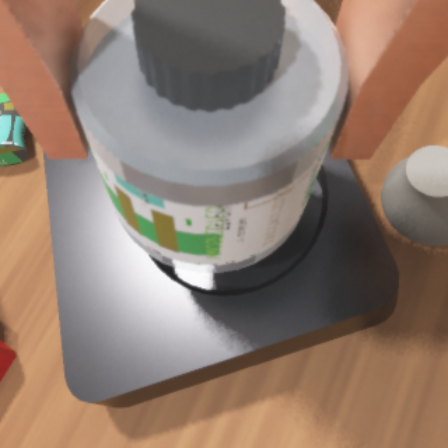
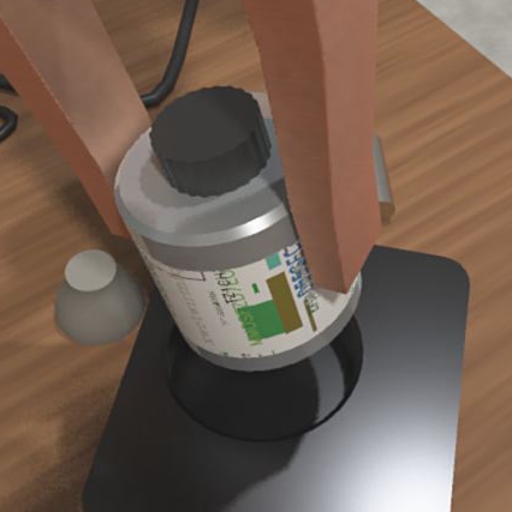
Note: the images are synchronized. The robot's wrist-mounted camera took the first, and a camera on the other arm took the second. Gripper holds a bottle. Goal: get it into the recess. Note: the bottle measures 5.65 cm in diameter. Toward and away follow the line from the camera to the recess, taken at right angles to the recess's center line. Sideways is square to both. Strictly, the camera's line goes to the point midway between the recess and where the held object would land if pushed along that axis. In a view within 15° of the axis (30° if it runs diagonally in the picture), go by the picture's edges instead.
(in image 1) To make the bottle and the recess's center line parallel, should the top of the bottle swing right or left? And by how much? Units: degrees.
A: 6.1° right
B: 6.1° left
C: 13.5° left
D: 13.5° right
C
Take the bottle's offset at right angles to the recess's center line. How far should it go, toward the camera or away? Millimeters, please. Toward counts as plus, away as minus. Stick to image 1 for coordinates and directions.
-4.0 mm
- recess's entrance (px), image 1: (227, 195)
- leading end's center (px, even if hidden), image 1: (208, 177)
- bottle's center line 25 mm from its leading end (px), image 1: (208, 133)
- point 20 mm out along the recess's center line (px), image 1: (212, 169)
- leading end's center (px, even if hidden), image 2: (269, 294)
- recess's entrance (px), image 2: (262, 346)
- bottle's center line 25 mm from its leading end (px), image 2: (248, 240)
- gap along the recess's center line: 24.4 mm
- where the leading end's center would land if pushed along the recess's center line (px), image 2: (268, 335)
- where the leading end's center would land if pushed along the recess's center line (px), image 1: (227, 208)
